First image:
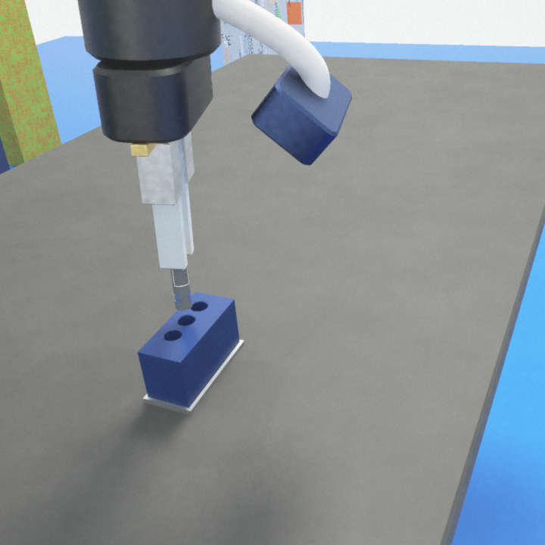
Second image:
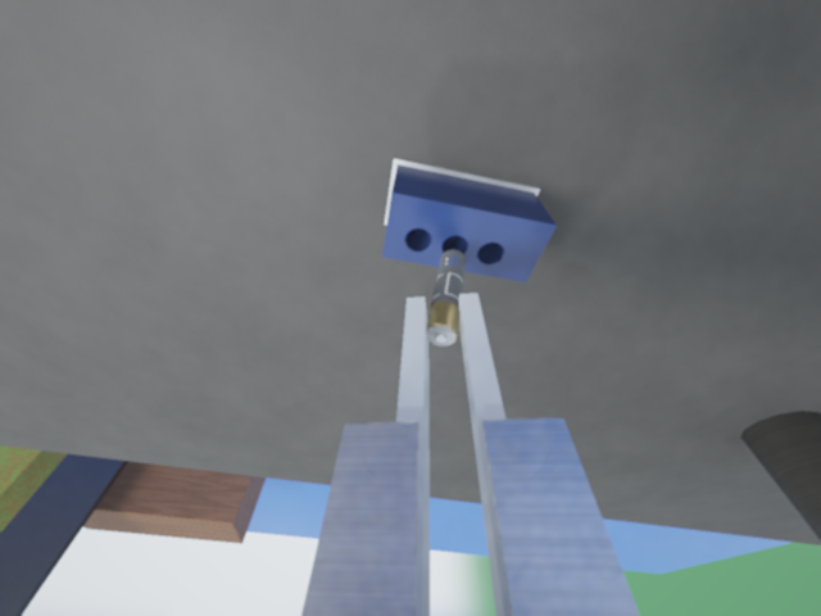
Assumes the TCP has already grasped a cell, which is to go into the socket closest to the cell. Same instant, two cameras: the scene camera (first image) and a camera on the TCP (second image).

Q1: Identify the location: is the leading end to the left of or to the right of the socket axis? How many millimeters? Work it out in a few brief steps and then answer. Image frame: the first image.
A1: Leading end at [183, 307], socket at [186, 320]
Gap along the axis ≈ 8.9 mm
Pushed straight in, it lands at [185, 318]
Its miss has a component of 0.1 px left
Scale that way ≈ 1.58 px/mm
Offset = 0.1 / 1.58 = 0.1 mm
Answer: 0.1 mm left
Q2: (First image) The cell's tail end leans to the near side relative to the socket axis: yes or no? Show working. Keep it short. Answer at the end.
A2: Leading end at [183, 307]
20 mm back along its center line: [180, 278]
If it were straight, that would be at [179, 280]
The difference has a component of 2.5 px to the far side
At about 0.82 px/mm, that's 2.5 / 0.82 = 3.0 mm
Its tail end leans asin(3.0 / 20) = 9° that way, so its leading end points to the near side
Answer: No
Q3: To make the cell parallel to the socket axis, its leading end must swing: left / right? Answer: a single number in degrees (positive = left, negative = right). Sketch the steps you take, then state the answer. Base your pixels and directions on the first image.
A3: Leading end at [183, 307]
20 mm back along its center line: [180, 278]
If it were straight, that would be at [179, 280]
The difference has a component of 1.4 px right
At about 1.63 px/mm, that's 1.4 / 1.63 = 0.9 mm
Its tail end leans asin(0.9 / 20) = 3° that way, so its leading end points left
Answer: -3
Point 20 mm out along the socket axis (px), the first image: [181, 293]
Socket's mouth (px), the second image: [455, 247]
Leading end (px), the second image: [453, 260]
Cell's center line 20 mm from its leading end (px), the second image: [448, 289]
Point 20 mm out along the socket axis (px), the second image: [458, 273]
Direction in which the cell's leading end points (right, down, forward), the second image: [0.19, -0.67, 0.72]
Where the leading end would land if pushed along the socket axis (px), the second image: [451, 249]
